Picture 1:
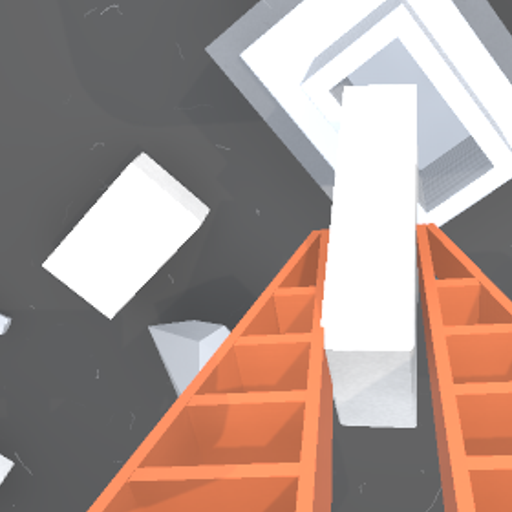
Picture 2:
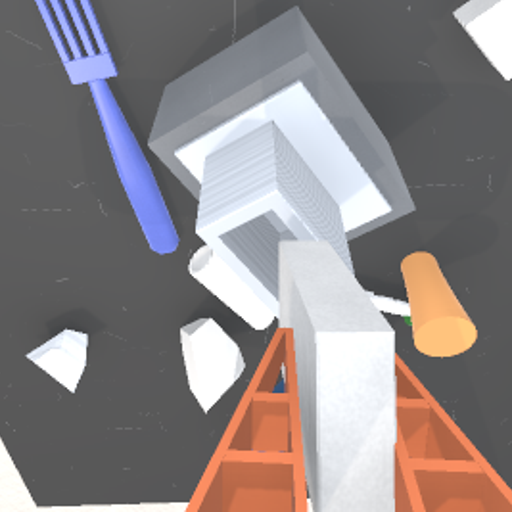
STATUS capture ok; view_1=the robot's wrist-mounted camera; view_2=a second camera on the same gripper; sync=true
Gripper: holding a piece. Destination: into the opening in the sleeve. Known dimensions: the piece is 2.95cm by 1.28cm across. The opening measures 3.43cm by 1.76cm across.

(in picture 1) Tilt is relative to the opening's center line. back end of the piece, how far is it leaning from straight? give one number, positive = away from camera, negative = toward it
+31°

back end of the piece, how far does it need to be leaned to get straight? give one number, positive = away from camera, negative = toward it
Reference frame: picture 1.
-31°

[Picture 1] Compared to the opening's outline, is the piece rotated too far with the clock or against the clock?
with

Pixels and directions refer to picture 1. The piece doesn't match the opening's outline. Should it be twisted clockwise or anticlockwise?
anticlockwise

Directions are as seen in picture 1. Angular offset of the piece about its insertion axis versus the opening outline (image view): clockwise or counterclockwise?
clockwise

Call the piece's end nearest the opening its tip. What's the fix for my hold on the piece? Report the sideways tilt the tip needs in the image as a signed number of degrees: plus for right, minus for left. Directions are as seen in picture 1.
-4°

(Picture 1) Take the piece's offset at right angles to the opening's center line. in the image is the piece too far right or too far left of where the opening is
too far left

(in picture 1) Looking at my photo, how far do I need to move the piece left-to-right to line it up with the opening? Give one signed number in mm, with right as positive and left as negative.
+5.9 mm

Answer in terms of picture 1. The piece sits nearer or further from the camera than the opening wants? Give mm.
Nearer, 1.3 mm.

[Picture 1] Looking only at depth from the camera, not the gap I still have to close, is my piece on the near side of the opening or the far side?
It's on the near side.
